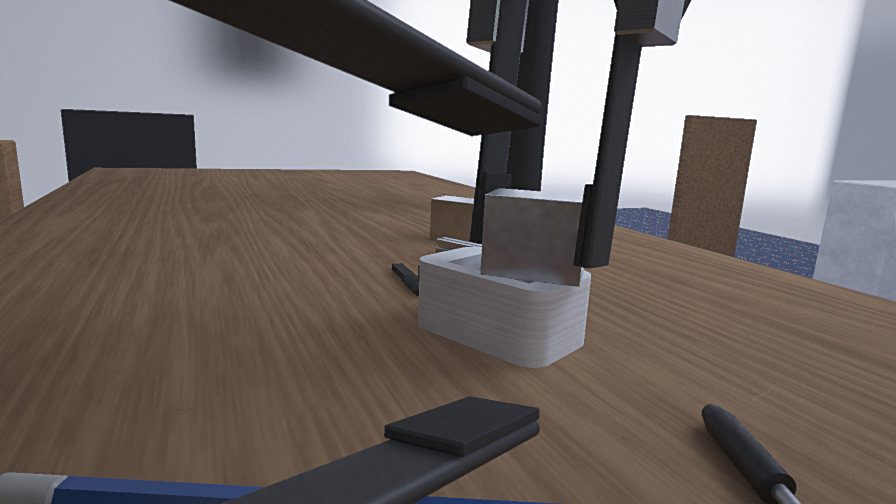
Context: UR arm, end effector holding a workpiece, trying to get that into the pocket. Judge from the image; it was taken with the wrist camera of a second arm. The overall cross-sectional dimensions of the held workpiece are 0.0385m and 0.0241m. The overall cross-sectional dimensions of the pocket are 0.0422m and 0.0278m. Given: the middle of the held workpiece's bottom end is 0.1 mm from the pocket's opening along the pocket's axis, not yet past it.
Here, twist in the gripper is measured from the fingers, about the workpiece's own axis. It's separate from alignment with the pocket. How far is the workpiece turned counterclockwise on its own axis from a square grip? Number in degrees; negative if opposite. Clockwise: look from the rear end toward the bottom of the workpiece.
24

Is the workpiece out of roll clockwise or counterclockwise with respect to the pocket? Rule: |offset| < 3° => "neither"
Counterclockwise

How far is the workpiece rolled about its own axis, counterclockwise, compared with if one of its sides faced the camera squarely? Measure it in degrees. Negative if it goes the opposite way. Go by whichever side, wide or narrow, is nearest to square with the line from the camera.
-8

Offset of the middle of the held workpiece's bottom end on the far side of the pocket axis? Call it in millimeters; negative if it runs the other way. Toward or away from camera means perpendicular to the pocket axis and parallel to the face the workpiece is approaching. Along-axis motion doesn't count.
-8.3

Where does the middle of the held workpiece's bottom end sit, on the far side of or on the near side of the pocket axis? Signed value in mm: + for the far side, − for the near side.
-8.3

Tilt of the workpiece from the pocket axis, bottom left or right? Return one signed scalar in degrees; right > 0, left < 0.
0

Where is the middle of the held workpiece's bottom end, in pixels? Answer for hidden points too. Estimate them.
(533, 273)

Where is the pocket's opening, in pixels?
(505, 266)

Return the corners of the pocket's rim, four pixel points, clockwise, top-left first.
(446, 261), (486, 252), (566, 271), (529, 283)

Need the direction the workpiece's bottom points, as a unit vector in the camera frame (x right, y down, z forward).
[-0.05, 0.97, 0.23]

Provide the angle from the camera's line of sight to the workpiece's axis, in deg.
75

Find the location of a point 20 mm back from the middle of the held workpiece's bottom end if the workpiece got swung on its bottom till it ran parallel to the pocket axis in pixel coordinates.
(537, 225)

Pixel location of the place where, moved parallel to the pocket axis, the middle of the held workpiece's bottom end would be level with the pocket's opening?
(533, 273)
